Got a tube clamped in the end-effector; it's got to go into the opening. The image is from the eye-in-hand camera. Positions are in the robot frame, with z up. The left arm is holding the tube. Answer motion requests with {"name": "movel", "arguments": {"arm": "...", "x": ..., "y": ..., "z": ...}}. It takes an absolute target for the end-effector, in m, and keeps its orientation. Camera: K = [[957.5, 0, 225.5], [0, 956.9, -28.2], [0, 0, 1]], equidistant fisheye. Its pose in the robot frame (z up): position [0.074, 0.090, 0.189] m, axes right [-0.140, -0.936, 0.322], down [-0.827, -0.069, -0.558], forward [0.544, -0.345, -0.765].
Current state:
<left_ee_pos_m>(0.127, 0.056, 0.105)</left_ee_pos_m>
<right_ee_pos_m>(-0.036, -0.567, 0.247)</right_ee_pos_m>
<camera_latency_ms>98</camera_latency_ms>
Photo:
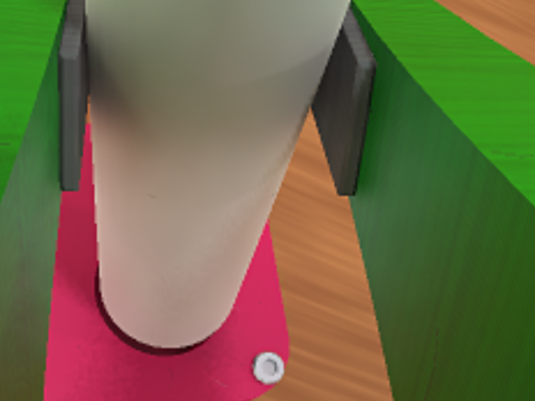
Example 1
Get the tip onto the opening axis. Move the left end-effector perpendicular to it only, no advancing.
{"name": "movel", "arguments": {"arm": "left", "x": 0.127, "y": 0.056, "z": 0.105}}
